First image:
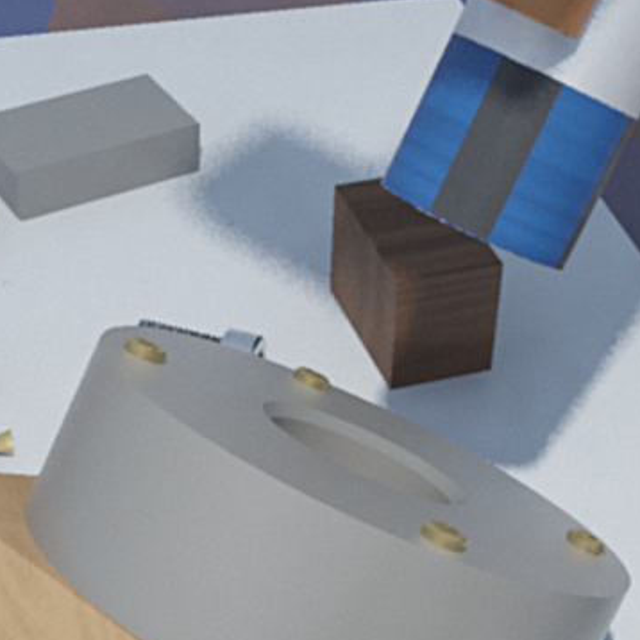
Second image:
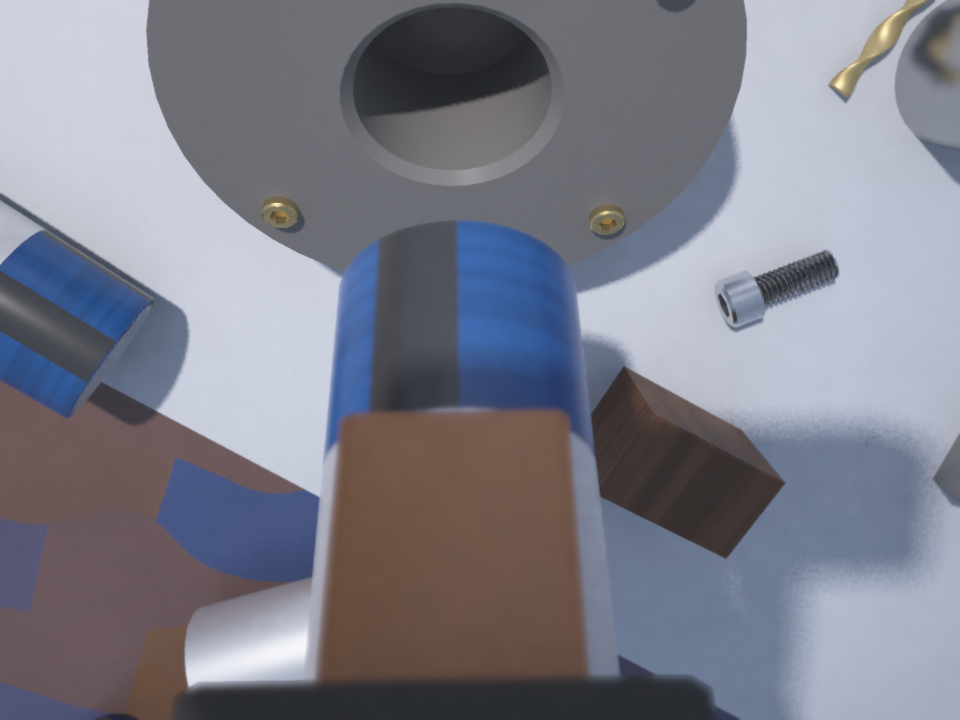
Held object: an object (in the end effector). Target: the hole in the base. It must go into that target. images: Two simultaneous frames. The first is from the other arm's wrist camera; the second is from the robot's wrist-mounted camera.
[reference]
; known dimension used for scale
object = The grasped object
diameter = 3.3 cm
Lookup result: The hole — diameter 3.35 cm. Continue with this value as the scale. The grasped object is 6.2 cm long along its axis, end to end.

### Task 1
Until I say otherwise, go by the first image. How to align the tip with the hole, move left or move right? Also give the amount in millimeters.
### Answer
0.0 mm
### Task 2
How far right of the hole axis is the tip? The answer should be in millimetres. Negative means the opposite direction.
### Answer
0.0
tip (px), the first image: (471, 227)
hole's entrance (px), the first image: (365, 451)
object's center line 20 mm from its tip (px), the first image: (525, 116)
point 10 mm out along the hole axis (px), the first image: (390, 398)
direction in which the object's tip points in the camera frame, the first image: [-0.43, 0.89, 0.16]
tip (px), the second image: (458, 299)
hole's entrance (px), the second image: (452, 104)
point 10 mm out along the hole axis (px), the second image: (454, 146)
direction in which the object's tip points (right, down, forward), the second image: [-0.02, -0.83, 0.56]
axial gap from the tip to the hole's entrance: 41.1 mm
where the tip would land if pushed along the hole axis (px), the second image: (452, 104)
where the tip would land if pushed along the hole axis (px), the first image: (365, 451)
